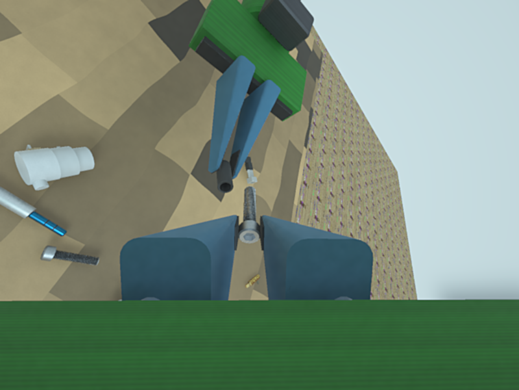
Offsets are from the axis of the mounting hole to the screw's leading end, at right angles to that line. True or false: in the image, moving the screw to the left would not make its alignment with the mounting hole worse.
True

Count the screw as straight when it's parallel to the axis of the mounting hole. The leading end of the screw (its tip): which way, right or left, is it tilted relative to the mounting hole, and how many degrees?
Right, 8.6°

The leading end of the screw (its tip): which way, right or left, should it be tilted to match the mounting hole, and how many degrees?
Left, 8.6°

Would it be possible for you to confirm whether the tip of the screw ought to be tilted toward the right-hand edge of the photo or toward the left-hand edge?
It ought to be tilted toward the left-hand edge.

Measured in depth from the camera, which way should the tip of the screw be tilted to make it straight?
Toward the camera

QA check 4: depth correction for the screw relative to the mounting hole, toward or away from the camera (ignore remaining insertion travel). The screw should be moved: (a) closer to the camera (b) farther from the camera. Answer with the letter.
b

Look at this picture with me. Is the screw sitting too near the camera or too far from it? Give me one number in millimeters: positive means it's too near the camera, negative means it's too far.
+3 mm
